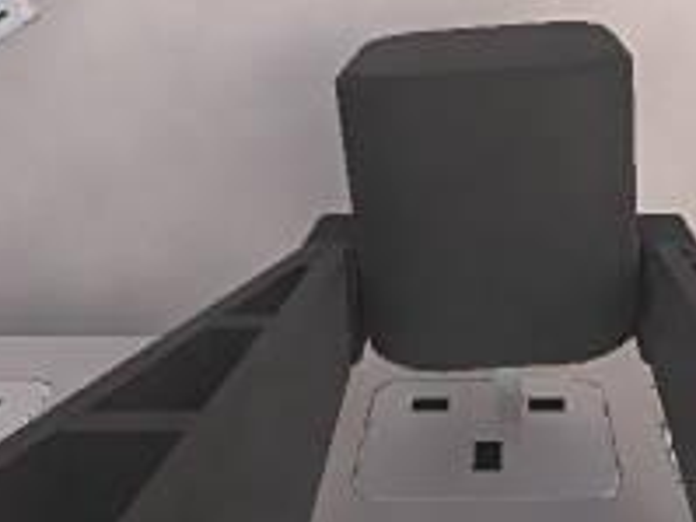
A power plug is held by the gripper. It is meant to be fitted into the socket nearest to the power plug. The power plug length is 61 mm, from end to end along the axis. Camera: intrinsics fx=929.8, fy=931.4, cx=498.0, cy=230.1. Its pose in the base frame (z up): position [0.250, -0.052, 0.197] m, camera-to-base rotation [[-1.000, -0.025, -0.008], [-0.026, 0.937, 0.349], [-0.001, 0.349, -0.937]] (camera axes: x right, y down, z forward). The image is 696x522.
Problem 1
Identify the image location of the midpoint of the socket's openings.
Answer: (487, 432)
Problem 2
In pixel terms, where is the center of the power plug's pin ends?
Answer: (510, 390)
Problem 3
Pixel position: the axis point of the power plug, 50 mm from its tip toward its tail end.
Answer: (489, 114)
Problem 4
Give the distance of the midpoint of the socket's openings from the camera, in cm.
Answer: 17.2 cm
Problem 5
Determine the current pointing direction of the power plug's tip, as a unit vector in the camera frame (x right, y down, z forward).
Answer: [0.07, 0.93, 0.35]
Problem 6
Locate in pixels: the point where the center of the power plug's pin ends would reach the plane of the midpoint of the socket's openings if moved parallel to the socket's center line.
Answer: (510, 432)
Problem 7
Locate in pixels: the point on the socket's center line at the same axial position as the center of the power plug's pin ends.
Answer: (487, 390)
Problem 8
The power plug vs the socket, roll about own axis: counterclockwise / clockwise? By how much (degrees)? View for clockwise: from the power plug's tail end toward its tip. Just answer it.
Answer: 0°
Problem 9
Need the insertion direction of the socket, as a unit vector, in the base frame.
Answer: [-0.03, 1.00, 0.00]
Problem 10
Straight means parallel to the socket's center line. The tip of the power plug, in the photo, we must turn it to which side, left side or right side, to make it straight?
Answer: left
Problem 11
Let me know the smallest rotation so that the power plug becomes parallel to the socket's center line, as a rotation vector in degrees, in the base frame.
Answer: [0, 0, -4]
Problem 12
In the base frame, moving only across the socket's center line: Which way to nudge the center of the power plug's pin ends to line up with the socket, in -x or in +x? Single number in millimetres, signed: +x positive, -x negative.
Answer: +4.2
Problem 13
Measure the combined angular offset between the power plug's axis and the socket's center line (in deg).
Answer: 4°
